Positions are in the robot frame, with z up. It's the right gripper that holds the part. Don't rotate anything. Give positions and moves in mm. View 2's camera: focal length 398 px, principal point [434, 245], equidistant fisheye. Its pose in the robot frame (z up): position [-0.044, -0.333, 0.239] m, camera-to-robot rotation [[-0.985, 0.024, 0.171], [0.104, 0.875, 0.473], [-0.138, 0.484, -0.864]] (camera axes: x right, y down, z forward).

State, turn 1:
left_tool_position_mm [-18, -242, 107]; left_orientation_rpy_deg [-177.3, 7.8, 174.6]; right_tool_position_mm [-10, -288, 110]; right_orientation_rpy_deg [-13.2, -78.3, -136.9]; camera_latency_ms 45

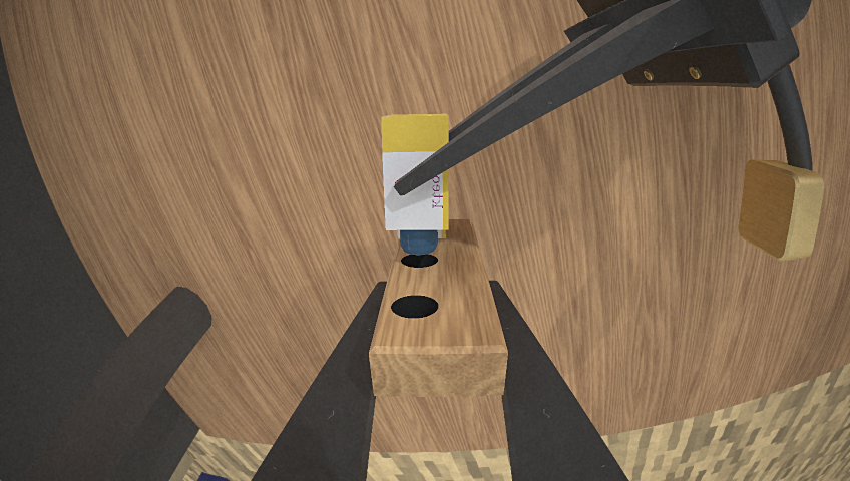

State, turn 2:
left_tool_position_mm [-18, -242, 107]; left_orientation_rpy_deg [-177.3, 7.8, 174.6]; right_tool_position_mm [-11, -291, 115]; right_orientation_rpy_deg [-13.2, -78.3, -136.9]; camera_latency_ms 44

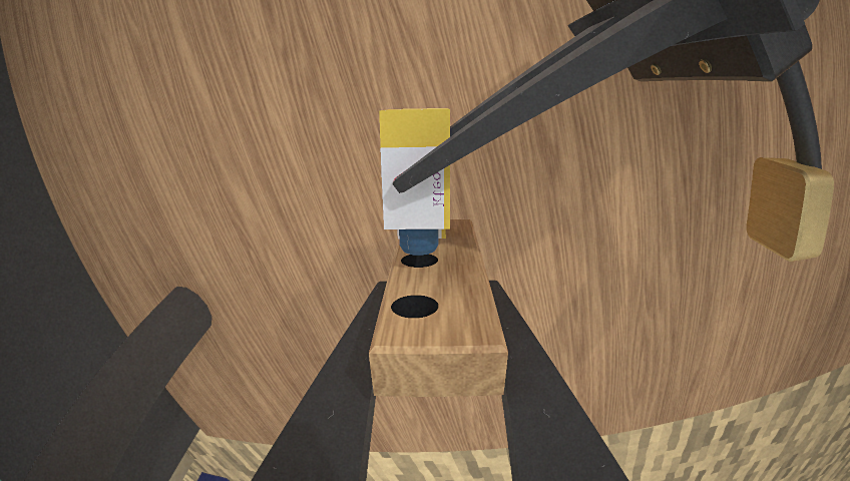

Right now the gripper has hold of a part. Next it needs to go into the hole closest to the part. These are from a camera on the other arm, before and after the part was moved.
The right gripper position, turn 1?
[-10, -288, 110]
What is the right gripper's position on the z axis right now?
115 mm
